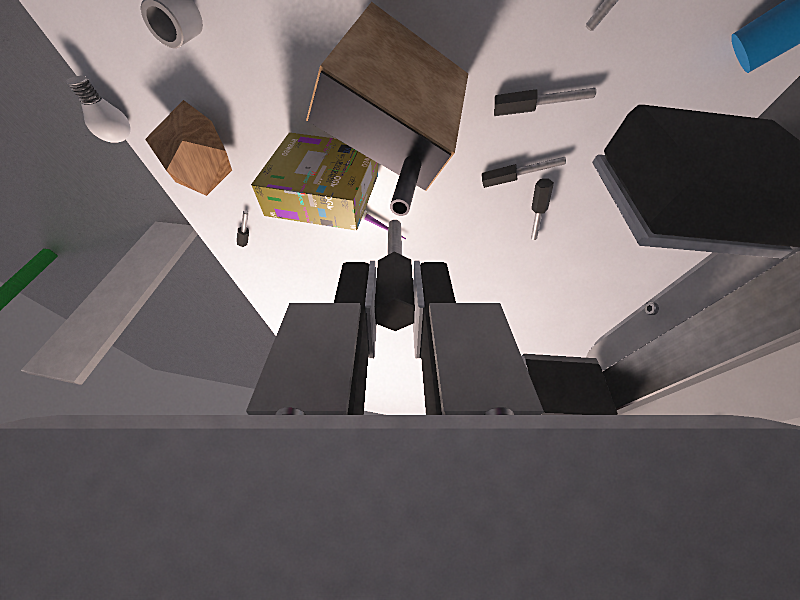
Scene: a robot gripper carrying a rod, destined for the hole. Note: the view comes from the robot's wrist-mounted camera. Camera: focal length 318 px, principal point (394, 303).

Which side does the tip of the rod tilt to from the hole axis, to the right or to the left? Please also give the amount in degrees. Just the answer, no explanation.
7 degrees left

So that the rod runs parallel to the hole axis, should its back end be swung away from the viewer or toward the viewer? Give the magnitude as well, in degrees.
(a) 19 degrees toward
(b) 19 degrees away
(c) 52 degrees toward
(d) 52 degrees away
b

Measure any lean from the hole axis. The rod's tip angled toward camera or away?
away

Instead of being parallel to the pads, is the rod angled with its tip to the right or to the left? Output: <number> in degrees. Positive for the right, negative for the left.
0

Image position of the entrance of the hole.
(399, 208)

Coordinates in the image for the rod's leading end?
(394, 224)

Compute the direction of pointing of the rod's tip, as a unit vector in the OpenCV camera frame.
[0.00, -0.64, 0.77]

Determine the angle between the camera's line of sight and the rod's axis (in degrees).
26

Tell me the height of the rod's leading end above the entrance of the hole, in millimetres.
12.3

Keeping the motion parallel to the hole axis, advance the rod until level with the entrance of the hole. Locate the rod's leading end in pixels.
(399, 208)
